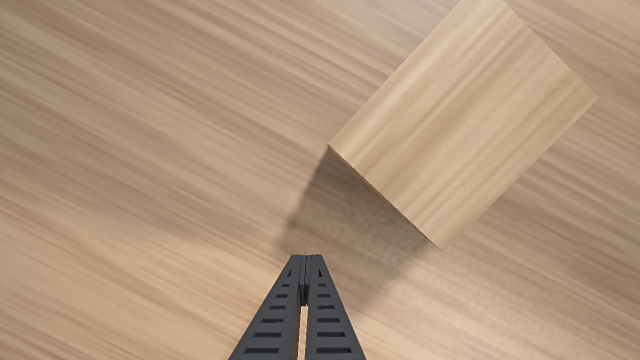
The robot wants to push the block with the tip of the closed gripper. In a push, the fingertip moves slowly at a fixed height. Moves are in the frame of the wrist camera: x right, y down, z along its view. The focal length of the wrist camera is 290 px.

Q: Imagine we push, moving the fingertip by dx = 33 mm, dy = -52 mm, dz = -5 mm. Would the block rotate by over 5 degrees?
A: Yes.

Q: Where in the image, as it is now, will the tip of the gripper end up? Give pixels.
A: [379, 154]
